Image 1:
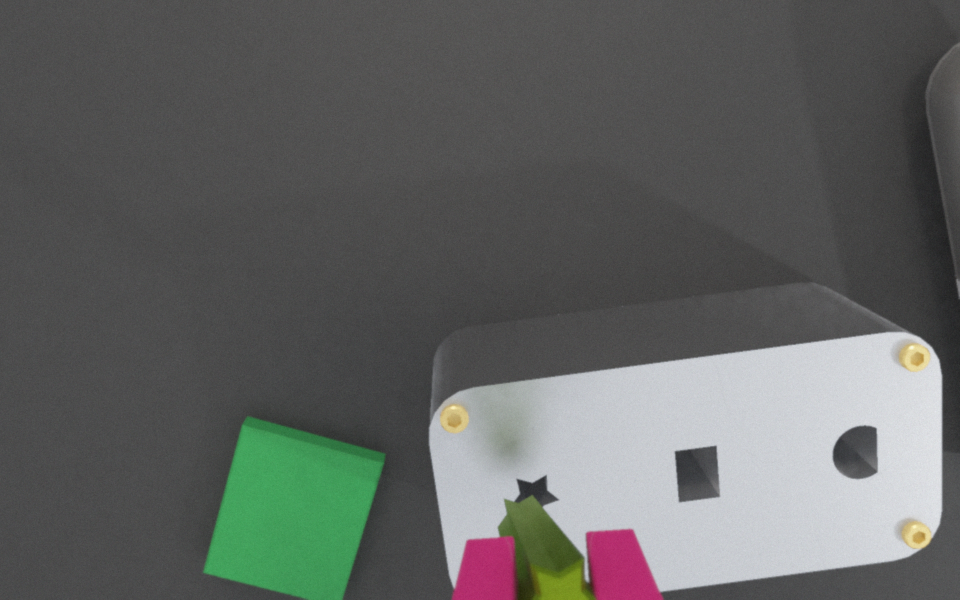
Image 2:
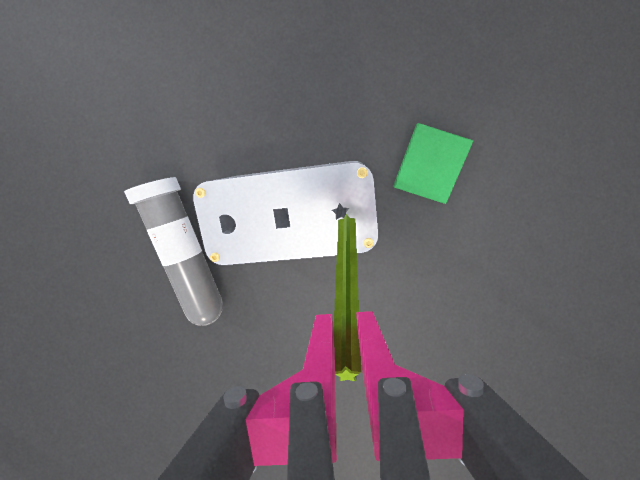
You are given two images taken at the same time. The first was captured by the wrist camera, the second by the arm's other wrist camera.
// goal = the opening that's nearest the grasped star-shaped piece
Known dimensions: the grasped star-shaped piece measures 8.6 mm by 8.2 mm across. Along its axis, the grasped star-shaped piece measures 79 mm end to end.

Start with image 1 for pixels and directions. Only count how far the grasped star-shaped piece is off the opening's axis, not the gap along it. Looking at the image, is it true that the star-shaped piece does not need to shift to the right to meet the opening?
No
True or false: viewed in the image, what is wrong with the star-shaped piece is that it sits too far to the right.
False
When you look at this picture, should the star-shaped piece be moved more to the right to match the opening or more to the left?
right
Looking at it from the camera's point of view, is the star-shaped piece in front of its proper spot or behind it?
front
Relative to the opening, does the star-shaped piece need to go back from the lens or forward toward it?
Back from the lens, 3 mm.
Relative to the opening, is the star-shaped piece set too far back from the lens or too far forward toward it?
Too far forward toward the lens, 3 mm.
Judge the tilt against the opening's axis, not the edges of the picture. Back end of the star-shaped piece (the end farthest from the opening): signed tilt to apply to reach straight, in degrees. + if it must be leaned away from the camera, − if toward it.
22°
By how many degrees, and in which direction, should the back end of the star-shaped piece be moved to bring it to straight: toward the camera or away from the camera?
22°, away from the camera
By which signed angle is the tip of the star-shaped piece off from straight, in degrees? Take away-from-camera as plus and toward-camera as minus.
+22°
